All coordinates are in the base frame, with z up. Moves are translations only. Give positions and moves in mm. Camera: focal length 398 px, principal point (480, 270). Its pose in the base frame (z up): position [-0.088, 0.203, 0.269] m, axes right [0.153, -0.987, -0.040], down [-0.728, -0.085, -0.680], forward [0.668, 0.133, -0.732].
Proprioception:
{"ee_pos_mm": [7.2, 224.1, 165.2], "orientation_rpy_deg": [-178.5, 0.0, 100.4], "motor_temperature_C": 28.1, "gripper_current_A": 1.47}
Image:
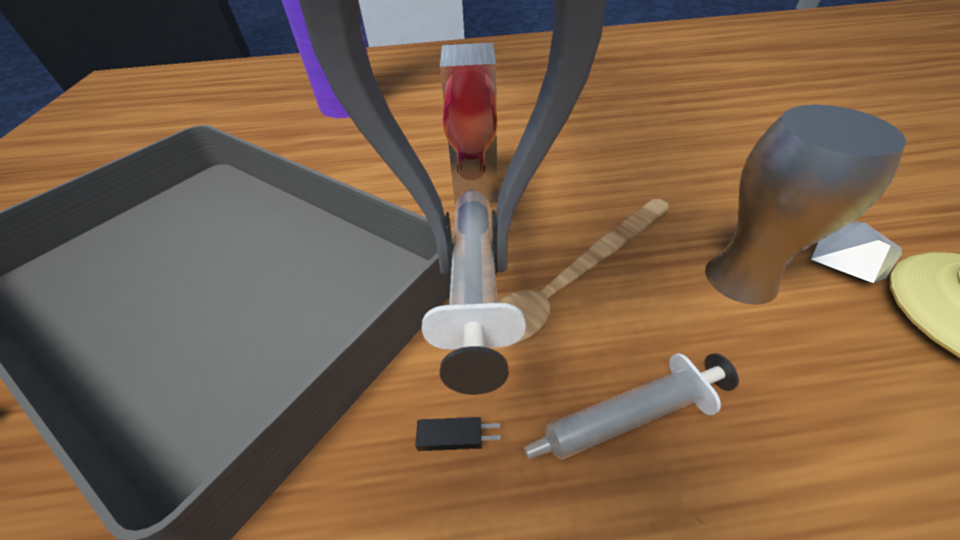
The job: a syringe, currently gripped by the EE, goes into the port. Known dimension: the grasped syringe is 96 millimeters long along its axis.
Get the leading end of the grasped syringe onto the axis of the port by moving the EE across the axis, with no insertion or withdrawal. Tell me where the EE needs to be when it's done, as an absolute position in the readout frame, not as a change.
[7.2, 224.2, 172.7]
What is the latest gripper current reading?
1.47 A
